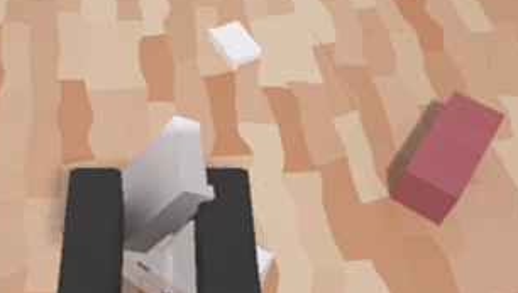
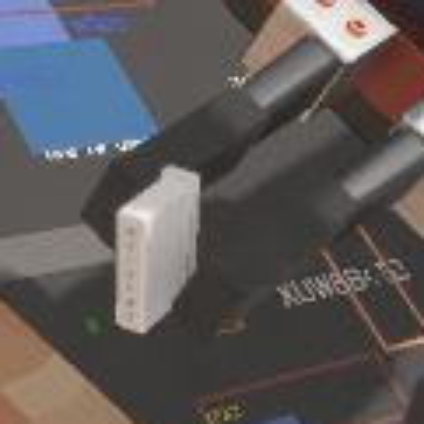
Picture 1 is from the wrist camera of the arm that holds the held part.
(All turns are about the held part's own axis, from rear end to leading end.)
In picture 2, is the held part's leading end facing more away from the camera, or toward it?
toward
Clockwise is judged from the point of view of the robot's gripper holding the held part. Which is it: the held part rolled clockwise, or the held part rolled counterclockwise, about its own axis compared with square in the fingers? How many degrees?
30° clockwise
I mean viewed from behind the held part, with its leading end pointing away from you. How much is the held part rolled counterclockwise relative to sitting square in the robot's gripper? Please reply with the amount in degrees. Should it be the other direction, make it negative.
-30
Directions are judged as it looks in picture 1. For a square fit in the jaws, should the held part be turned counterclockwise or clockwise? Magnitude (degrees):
30° counterclockwise
